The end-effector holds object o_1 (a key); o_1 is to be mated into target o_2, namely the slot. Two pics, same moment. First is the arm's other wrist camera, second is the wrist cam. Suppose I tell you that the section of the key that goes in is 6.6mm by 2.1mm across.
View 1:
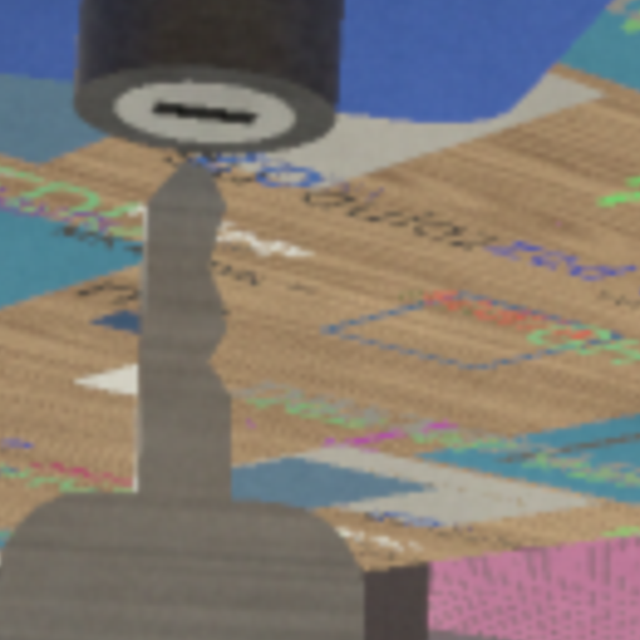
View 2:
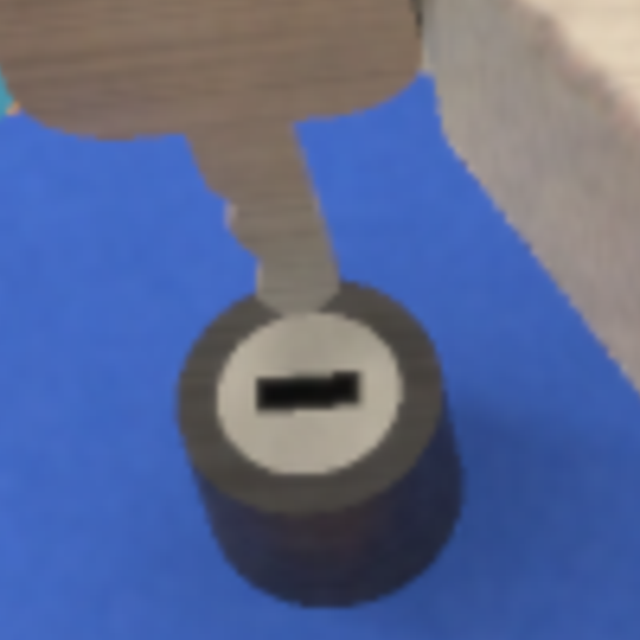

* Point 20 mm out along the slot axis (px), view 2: (265, 233)
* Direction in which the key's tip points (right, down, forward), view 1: [0.03, -0.99, 0.17]
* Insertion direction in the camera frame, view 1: [0.07, -0.99, 0.15]
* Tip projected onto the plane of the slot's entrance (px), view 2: (303, 319)
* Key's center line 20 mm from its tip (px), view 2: (245, 145)
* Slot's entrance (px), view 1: (204, 112)
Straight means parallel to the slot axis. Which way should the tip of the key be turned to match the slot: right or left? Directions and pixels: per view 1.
Right
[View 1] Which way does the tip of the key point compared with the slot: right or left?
Left
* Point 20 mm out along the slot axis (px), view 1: (185, 392)
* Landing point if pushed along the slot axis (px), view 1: (194, 138)
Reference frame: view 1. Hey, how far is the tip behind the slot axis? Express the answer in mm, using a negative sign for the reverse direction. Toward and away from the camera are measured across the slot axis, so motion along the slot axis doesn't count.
5.8
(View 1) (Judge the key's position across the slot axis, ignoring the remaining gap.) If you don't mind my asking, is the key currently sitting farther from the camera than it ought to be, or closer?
farther
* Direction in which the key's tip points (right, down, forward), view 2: [0.20, 0.61, 0.77]
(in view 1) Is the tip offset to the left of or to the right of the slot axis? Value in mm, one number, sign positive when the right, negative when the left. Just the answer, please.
-0.6
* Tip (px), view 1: (192, 168)
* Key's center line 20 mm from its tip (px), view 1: (184, 439)
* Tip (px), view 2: (298, 302)
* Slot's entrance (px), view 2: (308, 392)
